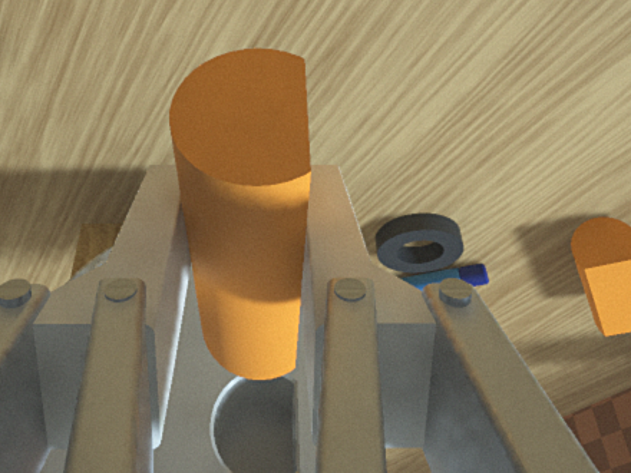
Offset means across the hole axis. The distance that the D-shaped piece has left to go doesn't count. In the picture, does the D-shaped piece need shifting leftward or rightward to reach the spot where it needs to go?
It needs shifting rightward.
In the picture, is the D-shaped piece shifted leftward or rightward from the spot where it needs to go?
It's shifted leftward.
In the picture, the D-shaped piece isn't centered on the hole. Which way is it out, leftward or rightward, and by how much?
Leftward, 1.2 mm
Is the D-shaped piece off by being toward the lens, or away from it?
Away from the lens, 3.9 mm.
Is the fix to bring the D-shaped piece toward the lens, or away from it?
Toward the lens, 3.9 mm.
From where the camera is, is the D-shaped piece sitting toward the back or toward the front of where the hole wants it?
back
